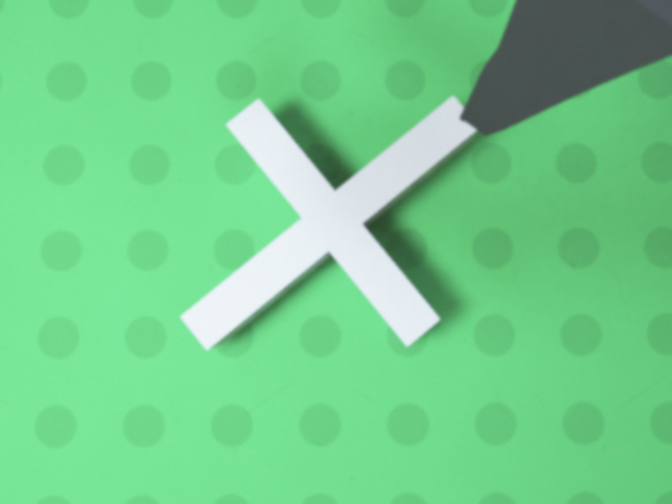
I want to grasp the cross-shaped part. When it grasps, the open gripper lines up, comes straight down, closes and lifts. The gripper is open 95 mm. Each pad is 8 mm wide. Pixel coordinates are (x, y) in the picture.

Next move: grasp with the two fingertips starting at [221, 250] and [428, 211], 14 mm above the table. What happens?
It's held firmly, and lifts cleanly.
